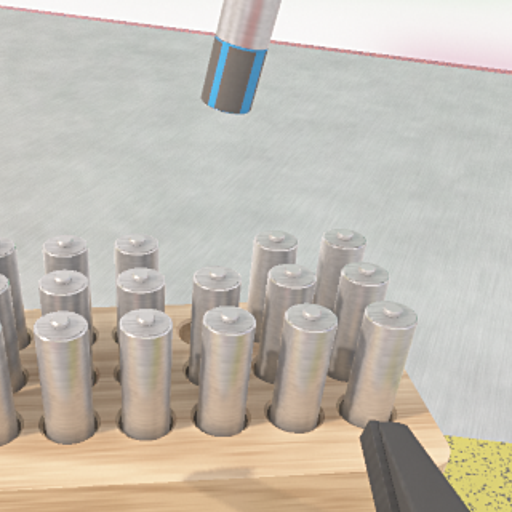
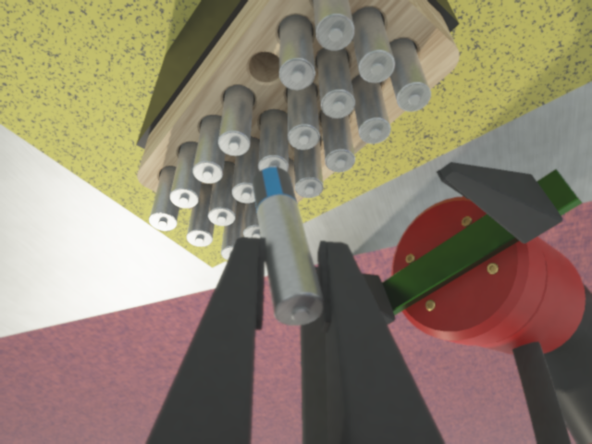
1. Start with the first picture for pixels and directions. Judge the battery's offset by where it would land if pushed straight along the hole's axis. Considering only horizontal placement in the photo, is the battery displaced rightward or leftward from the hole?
It's displaced rightward.
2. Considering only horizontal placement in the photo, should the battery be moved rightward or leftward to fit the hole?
It should be moved leftward.
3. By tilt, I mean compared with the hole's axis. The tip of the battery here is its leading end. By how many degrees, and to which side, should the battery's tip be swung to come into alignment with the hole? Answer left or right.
11 degrees, right
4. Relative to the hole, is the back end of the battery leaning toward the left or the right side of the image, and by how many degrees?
Toward the right side, 11 degrees
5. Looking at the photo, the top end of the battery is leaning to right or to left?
right
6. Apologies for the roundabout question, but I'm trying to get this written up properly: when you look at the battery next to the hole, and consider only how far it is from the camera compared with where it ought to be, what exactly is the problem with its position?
It's too close to the camera
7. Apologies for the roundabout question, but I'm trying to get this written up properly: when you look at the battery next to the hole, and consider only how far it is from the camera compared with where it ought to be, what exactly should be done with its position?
Move it farther from the camera
